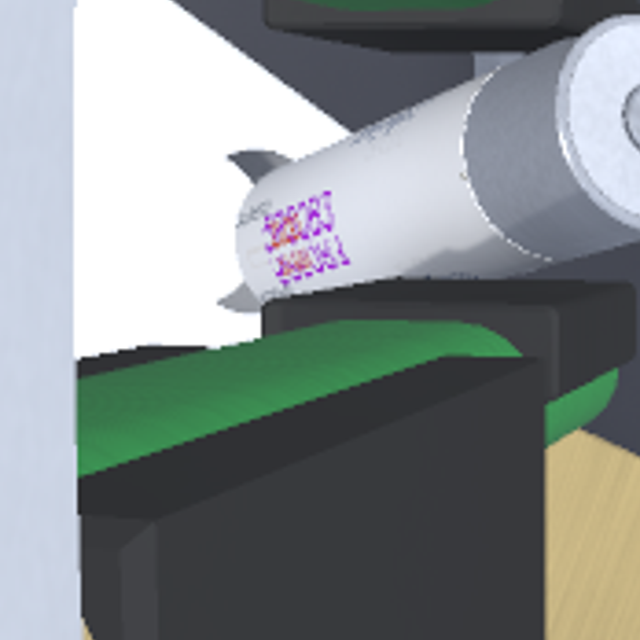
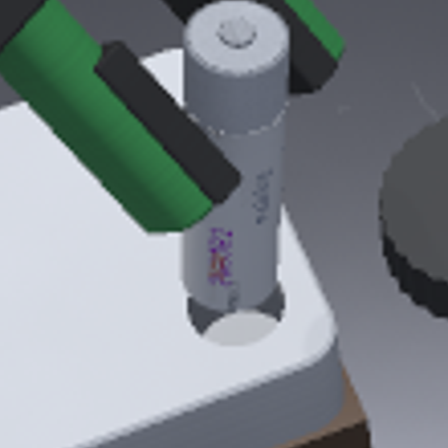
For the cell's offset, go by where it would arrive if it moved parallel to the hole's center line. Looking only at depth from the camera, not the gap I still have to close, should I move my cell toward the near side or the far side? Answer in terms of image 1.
Toward the near side.
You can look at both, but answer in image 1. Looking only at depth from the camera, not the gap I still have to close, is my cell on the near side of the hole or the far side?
It's on the far side.
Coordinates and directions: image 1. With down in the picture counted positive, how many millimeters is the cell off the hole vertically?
1.0 mm
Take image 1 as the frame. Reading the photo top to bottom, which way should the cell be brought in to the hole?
Toward the top
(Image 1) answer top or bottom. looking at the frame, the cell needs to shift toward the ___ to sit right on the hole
top
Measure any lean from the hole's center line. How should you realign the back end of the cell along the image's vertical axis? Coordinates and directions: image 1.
Tilt it down
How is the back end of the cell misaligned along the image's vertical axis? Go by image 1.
Tilted up
